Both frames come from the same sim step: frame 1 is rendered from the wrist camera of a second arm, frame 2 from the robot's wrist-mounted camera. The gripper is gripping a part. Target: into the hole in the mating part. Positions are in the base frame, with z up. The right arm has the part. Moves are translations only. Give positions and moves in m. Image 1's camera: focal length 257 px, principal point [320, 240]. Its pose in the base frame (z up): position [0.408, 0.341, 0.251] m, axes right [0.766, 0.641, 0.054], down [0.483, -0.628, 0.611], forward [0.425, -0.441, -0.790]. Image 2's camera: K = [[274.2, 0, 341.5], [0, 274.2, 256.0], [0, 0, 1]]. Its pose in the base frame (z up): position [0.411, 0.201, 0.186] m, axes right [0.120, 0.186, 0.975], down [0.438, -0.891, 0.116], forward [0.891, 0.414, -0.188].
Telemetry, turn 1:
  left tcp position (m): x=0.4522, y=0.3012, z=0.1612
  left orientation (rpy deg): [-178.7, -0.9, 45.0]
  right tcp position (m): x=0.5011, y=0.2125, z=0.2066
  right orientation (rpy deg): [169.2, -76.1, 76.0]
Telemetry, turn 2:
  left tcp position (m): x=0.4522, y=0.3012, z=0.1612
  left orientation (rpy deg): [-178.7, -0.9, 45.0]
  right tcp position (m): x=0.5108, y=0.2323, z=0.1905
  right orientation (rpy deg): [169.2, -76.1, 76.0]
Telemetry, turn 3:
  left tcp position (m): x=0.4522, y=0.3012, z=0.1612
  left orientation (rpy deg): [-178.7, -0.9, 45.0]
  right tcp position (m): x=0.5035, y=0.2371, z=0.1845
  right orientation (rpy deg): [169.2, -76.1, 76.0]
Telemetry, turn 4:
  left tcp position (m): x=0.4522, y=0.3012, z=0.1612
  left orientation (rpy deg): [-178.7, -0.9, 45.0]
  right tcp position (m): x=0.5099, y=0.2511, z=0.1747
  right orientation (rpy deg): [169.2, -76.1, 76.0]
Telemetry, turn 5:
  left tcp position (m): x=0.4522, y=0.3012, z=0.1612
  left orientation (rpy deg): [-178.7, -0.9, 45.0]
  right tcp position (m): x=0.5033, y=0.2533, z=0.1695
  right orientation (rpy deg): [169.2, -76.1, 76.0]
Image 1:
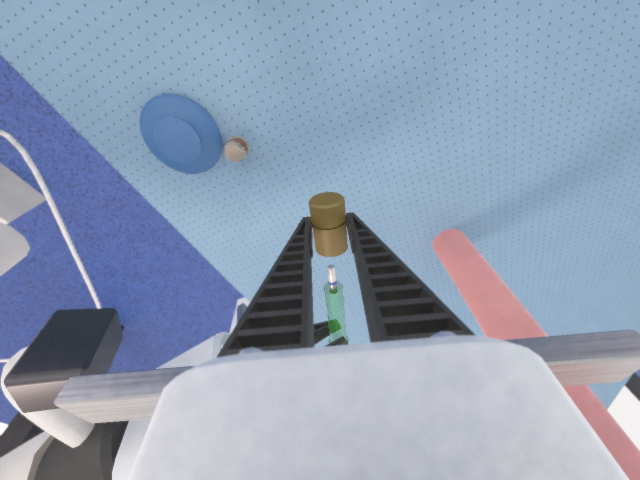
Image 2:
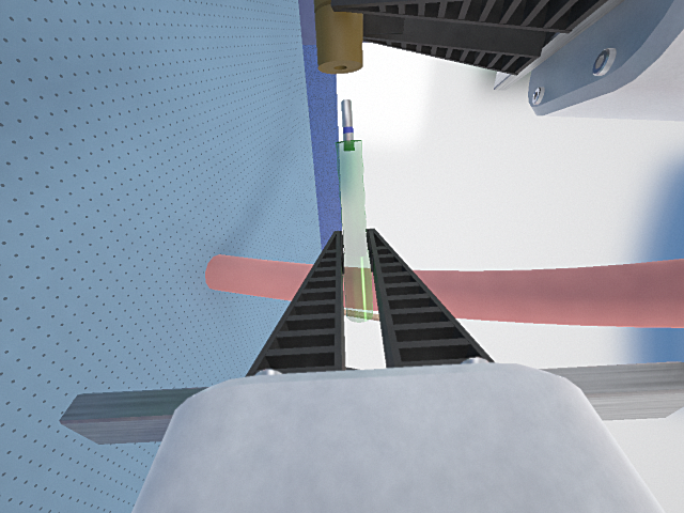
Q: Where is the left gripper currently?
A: x=0.4522, y=0.3012, z=0.1612
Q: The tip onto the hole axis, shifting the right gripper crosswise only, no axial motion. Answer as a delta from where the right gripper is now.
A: x=0.0010, y=0.0009, z=-0.0017
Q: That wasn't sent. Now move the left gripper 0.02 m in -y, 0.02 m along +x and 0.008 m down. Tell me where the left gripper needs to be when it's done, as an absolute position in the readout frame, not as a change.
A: x=0.4722, y=0.2812, z=0.1532
